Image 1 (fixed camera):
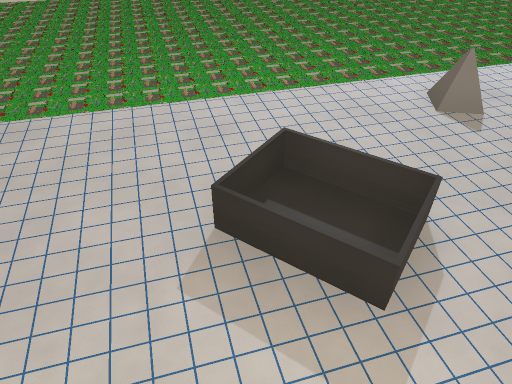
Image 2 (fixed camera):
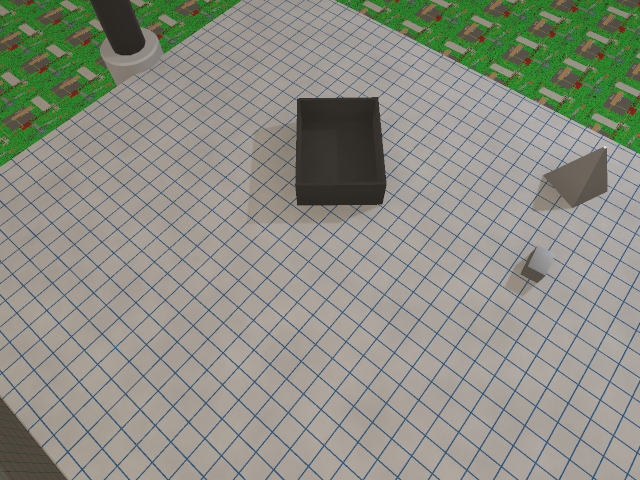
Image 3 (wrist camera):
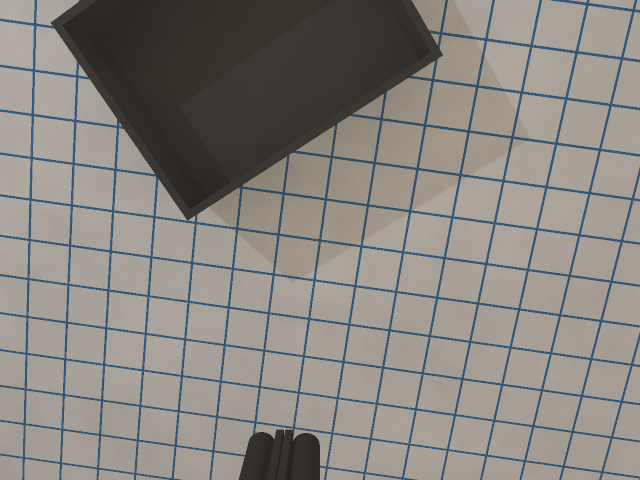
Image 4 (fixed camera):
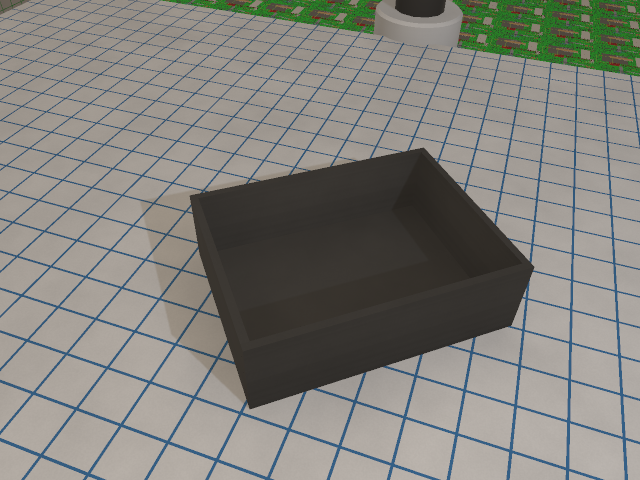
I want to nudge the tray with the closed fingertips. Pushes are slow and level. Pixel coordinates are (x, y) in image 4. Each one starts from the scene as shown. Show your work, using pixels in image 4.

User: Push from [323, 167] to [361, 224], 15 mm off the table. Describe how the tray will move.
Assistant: Center of mass: [348, 268]
Looking along the push, its line passes 22 mm left of the center of mass.
Pushing on the left turns it clockwise.
Answer: It slides, and turns clockwise by about 10° (seen from above).

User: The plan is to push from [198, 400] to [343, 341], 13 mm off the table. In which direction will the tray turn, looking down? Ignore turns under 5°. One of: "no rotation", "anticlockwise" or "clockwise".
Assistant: Center of mass: [348, 268]
Looking along the push, its line passes 40 mm right of the center of mass.
Pushing on the right turns it counterclockwise.
Answer: anticlockwise
